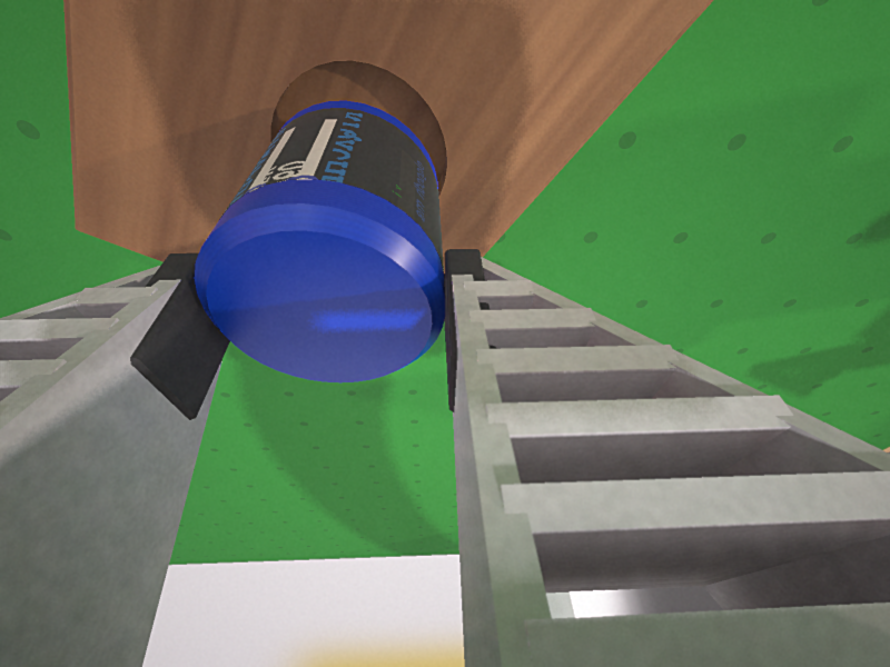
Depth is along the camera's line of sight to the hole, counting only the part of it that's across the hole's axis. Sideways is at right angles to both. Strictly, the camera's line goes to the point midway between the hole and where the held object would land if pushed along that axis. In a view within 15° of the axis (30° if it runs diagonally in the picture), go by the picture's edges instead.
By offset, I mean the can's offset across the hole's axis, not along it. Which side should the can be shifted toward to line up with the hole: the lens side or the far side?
the lens side
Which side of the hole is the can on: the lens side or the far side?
the far side
